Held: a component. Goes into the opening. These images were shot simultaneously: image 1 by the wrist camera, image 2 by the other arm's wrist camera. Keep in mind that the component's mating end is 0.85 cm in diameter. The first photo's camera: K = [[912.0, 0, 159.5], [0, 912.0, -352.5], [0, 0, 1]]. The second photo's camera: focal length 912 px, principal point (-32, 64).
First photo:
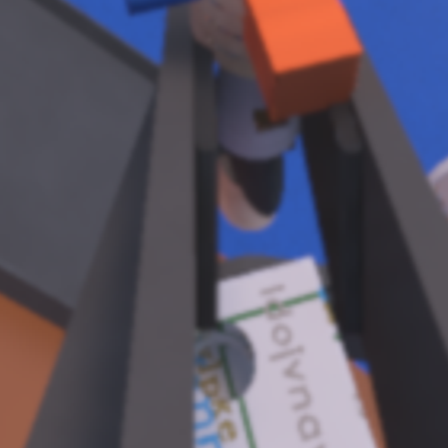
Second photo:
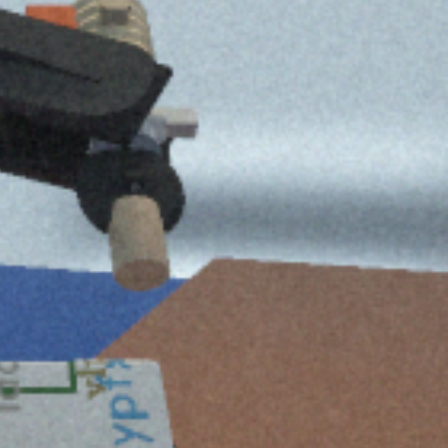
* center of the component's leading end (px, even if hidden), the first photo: (248, 200)
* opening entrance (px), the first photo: (222, 360)
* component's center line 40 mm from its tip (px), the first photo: (258, 33)
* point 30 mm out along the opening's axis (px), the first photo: (227, 270)
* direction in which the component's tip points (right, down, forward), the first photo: [0.03, 0.83, 0.56]
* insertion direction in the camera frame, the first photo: [0.02, 0.82, 0.57]
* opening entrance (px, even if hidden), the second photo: (71, 422)
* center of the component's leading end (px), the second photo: (142, 275)
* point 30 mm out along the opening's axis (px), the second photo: (55, 244)
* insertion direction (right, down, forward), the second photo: [0.00, 0.68, -0.74]
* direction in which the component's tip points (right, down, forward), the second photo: [-0.02, 0.67, -0.74]
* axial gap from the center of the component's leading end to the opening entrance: 19.1 mm
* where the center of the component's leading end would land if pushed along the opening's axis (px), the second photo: (162, 397)
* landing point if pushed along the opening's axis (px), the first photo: (244, 258)
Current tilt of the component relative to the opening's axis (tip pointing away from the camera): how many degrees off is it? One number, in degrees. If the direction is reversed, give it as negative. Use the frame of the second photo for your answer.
0
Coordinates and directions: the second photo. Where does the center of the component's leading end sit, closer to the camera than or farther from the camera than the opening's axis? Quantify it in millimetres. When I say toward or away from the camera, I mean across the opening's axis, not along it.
closer, 5.0 mm
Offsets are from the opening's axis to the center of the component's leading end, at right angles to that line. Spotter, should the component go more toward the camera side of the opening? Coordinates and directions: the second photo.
No
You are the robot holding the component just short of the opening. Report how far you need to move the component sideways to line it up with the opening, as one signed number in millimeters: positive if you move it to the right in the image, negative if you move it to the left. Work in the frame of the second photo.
-12.7 mm
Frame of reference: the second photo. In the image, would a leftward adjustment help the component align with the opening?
Yes
